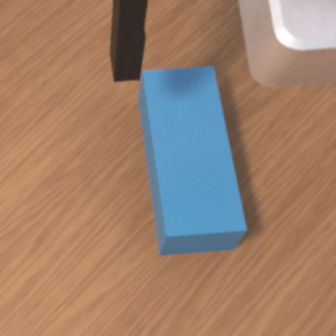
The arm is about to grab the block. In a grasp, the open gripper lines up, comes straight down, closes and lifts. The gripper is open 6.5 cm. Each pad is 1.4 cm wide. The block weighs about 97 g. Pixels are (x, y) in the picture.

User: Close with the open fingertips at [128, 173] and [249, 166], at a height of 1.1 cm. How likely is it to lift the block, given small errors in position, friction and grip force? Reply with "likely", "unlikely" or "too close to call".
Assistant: likely
